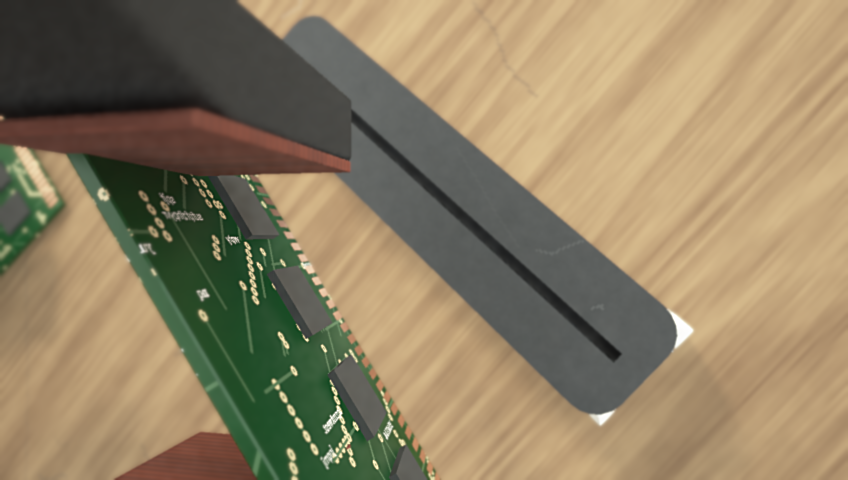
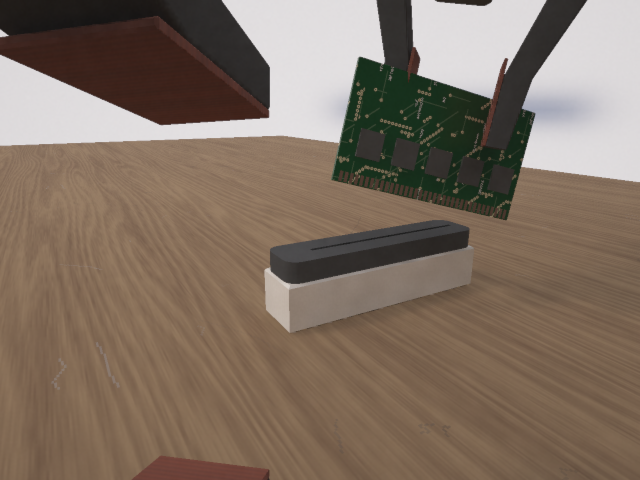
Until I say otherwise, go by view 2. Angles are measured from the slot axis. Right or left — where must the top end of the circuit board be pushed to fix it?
It must be pushed to the left.

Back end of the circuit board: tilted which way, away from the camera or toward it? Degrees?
Away from the camera, 13°

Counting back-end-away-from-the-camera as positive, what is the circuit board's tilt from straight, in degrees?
13 degrees

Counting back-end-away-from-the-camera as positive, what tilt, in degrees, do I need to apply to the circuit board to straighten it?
-13 degrees

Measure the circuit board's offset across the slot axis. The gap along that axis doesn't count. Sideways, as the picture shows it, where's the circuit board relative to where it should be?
Too far right

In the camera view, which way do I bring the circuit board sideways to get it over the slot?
To the left

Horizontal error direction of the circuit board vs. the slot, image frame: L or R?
R

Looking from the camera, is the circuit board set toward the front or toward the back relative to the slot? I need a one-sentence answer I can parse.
It is set toward the front.

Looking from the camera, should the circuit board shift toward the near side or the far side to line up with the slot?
Far side
